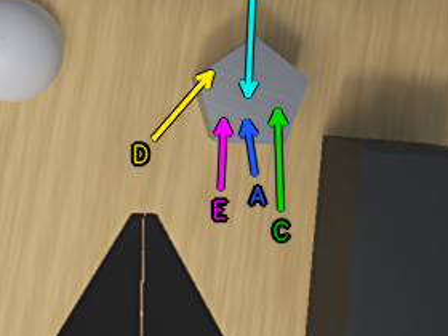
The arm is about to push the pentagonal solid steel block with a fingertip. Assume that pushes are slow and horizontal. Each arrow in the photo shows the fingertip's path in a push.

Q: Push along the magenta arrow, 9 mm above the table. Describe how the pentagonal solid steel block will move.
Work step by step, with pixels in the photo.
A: The push goes from (220, 188) to (223, 120).
In the photo, it goes mostly up.
The center of mass is at (245, 95).
The push's line passes left of the center of mass.
Pushing up, left of the center of mass, turns it clockwise.
Answer: It slides, and turns clockwise by about 5° (seen from above).
